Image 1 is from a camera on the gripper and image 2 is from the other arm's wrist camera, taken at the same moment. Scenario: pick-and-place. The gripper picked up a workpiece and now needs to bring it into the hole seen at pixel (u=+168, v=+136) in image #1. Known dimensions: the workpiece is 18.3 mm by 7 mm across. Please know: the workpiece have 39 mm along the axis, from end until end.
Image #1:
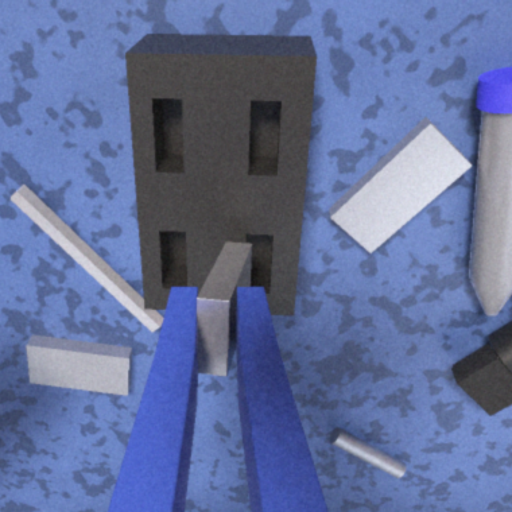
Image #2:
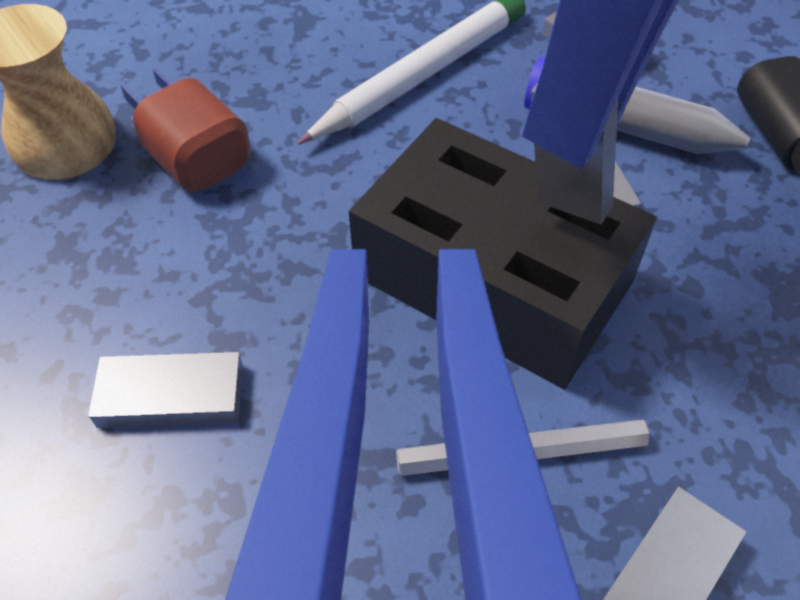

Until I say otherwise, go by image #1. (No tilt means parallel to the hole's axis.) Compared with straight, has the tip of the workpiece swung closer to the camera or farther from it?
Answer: farther

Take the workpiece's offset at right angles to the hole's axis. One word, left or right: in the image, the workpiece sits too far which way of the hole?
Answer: right

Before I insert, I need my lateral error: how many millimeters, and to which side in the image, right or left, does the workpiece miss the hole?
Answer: 26 mm, right

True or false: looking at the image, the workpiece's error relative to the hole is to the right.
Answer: True

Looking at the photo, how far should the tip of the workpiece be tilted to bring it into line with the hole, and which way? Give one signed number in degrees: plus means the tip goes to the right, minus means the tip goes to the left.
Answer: -7°

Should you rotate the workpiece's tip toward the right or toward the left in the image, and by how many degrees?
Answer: Toward the left, 7°

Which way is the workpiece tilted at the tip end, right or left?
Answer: Right

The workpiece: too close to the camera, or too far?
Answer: Too far

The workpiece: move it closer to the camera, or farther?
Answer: Closer

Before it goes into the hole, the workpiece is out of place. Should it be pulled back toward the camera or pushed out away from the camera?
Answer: Pulled back
